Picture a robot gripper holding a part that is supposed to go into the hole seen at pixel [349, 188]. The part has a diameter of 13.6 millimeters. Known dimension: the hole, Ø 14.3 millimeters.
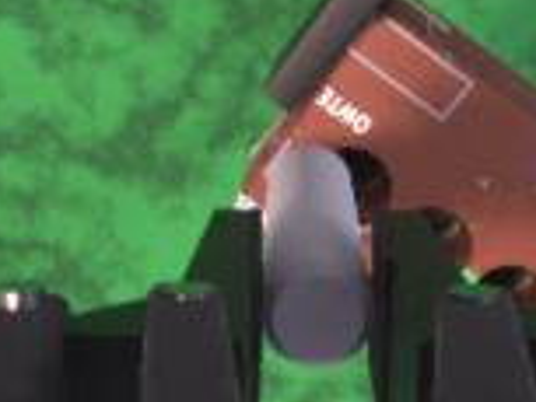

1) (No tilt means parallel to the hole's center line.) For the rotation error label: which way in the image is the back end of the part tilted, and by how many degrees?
Right, 4°
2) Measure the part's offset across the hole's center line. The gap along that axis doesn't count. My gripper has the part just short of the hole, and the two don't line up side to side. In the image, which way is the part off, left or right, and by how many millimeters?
Left, 6.7 mm
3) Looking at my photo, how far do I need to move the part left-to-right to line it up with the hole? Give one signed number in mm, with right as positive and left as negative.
+6.7 mm
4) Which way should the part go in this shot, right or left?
It should go right.
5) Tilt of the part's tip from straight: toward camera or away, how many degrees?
Away, 5°
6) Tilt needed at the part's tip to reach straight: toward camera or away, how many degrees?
Toward, 5°
